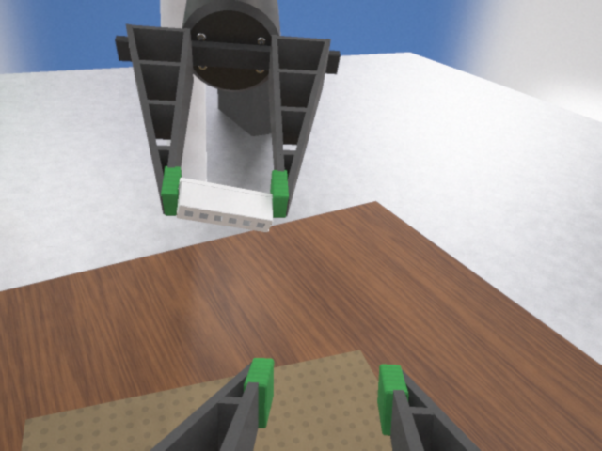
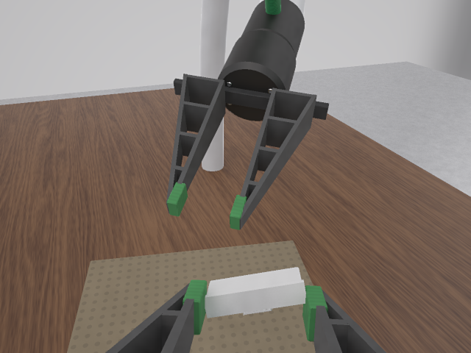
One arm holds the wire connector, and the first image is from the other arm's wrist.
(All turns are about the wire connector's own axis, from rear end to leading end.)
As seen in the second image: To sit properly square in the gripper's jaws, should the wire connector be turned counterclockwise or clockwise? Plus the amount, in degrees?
Clockwise, 12.7°

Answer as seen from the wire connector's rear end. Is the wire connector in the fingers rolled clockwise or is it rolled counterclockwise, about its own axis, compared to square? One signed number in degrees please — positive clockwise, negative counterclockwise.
-12.7

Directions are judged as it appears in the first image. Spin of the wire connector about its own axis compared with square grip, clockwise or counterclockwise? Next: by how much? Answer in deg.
Clockwise, 12.7°

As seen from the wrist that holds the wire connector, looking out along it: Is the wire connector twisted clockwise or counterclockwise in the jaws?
Counterclockwise

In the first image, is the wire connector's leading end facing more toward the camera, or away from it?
Toward
